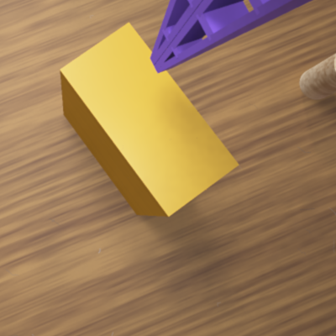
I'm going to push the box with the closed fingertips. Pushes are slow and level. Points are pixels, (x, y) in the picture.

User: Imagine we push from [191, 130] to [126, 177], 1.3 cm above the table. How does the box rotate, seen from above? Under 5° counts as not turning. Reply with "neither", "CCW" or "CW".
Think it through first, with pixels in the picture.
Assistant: In the picture, it goes mostly left.
The center of mass is at [133, 134]. Projected to the push's height, it's at [126, 143].
The push's line passes below the center of mass.
Pushing left, below the center of mass, turns it clockwise.
Answer: CW
